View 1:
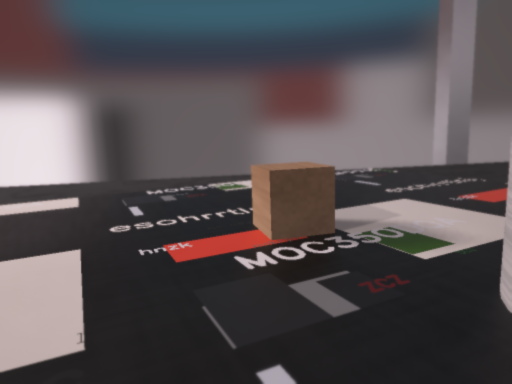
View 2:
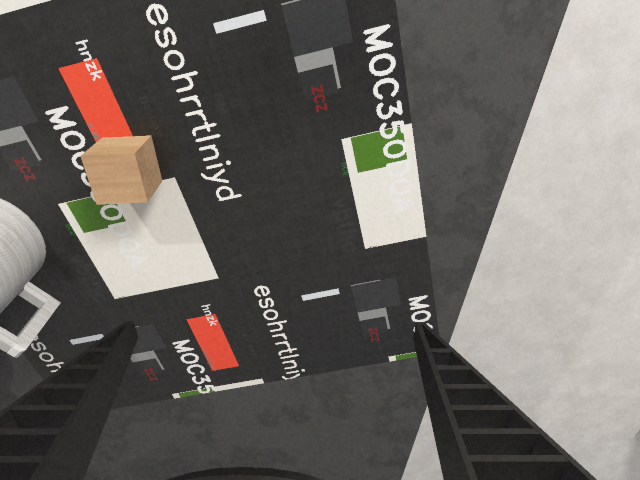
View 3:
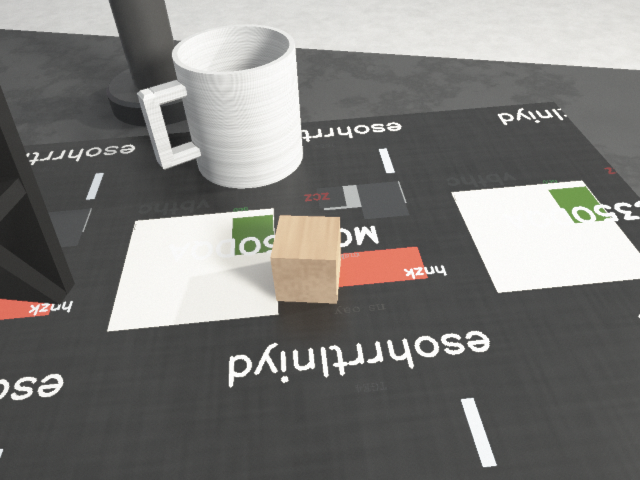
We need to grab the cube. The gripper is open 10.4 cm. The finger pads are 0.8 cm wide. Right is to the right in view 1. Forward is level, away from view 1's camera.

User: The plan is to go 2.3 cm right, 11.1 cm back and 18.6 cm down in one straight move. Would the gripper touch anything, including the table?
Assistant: Yes
